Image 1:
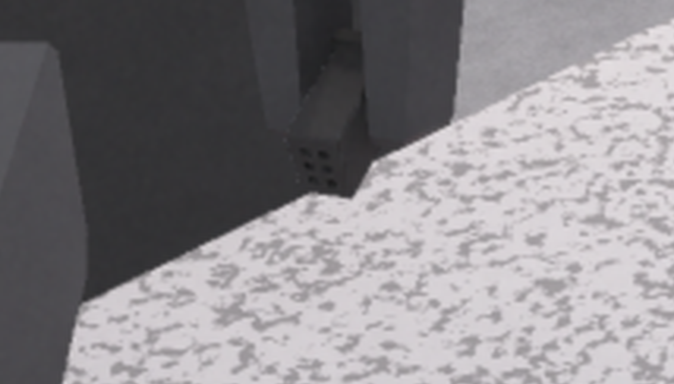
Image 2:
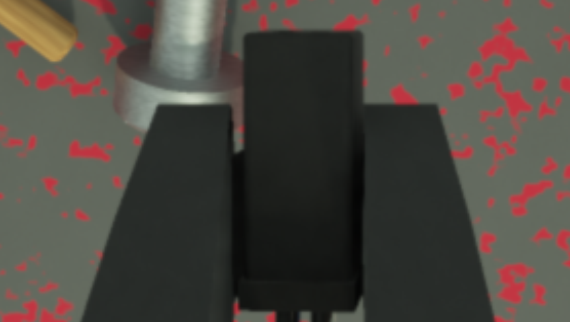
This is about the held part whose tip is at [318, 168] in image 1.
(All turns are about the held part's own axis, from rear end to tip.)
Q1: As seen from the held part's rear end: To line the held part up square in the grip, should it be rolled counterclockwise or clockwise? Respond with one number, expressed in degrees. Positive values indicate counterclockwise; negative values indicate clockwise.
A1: -5
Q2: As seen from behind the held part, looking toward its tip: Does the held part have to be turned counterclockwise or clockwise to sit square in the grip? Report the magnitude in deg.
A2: clockwise, 5°
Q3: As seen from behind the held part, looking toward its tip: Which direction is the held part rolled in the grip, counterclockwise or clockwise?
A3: counterclockwise
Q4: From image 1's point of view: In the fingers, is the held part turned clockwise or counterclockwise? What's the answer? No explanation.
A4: clockwise
